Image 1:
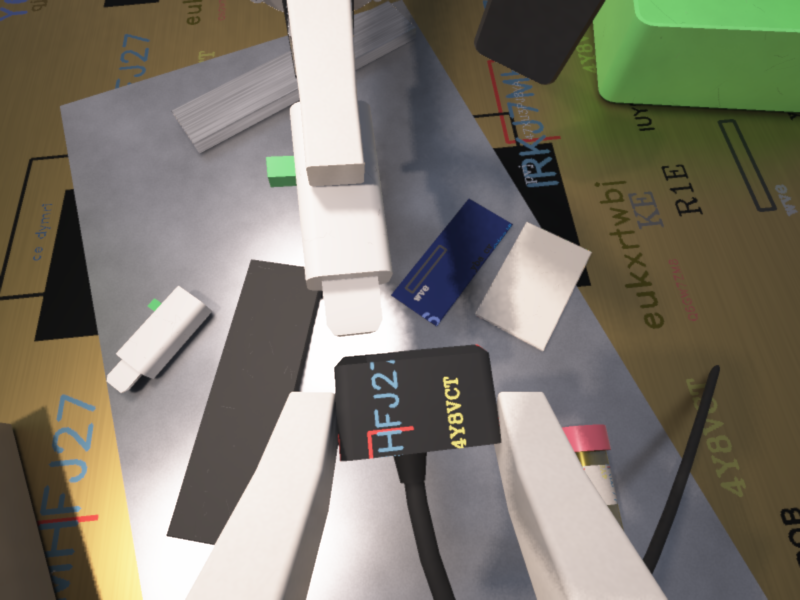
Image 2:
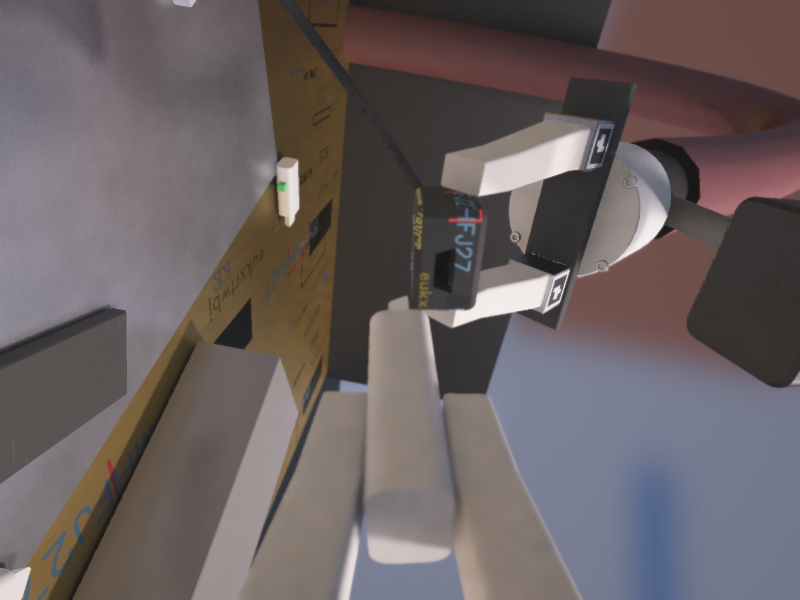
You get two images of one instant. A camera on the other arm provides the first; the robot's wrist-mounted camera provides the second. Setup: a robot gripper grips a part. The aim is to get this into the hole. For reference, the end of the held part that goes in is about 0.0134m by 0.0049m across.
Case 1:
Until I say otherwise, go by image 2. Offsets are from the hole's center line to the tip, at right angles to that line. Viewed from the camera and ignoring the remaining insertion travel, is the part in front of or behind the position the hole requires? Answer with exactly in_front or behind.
behind
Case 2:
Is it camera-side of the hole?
No.
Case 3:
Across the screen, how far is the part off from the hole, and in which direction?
13.0 mm to the left
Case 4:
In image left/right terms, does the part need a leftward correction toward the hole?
No
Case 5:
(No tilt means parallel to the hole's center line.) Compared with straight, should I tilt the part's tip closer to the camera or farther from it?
Farther from the camera.
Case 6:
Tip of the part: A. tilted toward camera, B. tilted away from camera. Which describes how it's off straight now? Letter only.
A
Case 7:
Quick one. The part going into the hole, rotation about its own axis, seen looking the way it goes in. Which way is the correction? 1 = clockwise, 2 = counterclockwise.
1
